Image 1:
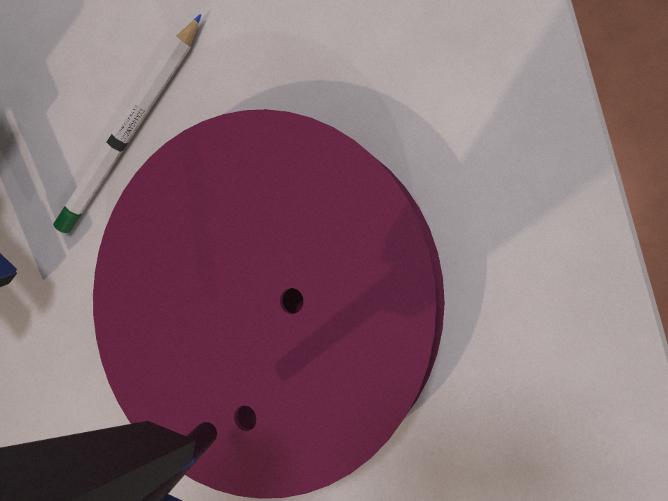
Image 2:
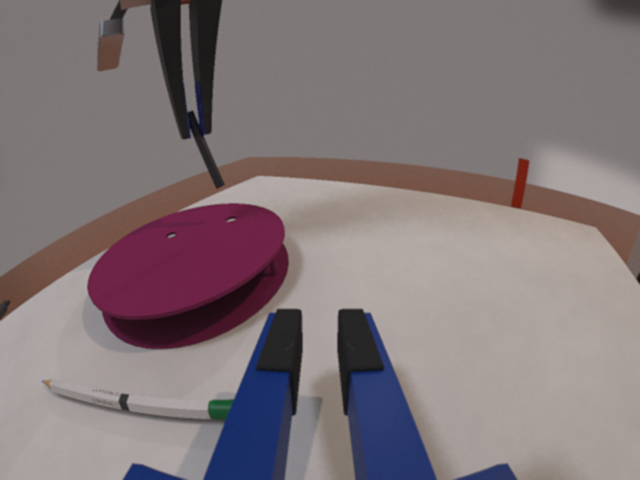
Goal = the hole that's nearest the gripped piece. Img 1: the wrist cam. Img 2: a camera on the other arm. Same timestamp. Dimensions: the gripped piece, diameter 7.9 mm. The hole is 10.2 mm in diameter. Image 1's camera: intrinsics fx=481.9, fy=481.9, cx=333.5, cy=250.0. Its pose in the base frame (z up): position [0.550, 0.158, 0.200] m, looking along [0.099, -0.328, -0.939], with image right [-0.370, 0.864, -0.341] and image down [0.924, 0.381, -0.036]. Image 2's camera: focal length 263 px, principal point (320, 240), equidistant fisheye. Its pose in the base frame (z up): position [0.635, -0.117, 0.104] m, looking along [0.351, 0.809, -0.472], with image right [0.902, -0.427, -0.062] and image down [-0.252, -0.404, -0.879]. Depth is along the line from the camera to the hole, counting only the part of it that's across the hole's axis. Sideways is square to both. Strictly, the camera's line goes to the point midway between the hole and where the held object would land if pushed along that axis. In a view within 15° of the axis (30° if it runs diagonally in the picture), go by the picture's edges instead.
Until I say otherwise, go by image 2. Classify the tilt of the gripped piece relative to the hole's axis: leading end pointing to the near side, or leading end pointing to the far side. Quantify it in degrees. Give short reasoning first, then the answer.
If it were straight, the gripped piece would be seen about 76° from end-on
It's seen about 93° from end-on
Its rear end leans 93 - 76 = 17° to the far side, so its leading end points to the near side
Final answer: Near side, 17 degrees
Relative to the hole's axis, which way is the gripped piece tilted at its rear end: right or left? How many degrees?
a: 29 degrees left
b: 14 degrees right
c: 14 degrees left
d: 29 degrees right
c
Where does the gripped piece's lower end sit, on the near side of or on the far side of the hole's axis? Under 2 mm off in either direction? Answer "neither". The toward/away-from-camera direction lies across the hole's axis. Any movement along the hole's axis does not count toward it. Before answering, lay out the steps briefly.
Image 2: leading end at (220, 187), hole at (230, 218)
Image 1: leading end at (205, 433), hole at (245, 418)
Let g be the gap along the axis, d the offset away from image 2's camera, and s the offset to the right in image 2
s ≈ -2.8 mm
In image 2 it looks 26.2 mm out along the axis: 0.94 g + 0.35 d = 26.2
In image 1 it looks -2.0 mm across the axis (down is positive): 0.84 d + 0.55 s = -2.0
Solving: g = 28.1 mm, d = -0.5 mm
Final answer: neither
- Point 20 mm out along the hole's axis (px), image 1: (217, 434)
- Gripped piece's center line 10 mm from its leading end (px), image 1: (198, 441)
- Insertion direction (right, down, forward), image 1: [0.34, 0.04, 0.94]
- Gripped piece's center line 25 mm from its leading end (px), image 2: (208, 158)
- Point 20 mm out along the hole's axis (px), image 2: (226, 195)
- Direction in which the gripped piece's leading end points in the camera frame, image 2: [0.39, 0.88, 0.28]
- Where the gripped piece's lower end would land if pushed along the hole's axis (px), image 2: (227, 219)
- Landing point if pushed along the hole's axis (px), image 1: (246, 411)
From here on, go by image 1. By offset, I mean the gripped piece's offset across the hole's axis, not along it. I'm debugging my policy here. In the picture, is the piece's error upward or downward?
Upward
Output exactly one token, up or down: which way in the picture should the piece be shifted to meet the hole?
down
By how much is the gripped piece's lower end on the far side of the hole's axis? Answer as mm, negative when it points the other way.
-2.0
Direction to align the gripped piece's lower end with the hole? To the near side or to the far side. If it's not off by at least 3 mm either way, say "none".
none
